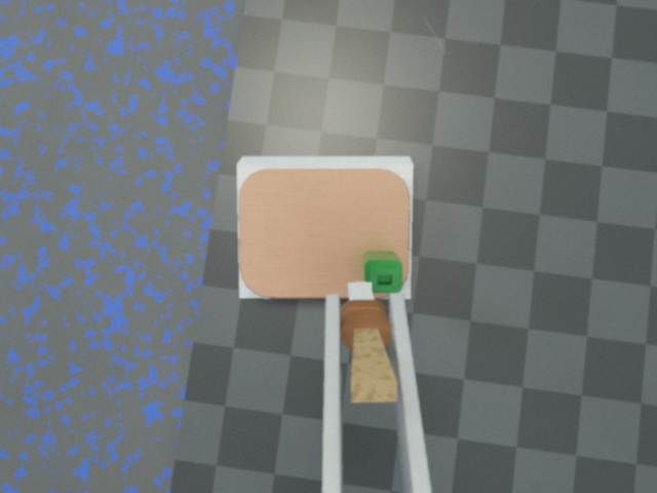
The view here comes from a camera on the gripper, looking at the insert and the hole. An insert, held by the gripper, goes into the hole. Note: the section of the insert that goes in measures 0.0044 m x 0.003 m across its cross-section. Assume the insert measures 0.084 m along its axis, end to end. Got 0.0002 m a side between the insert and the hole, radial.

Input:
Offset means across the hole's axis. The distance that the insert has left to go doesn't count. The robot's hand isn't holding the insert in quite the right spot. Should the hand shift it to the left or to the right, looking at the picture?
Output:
It should shift it to the right.
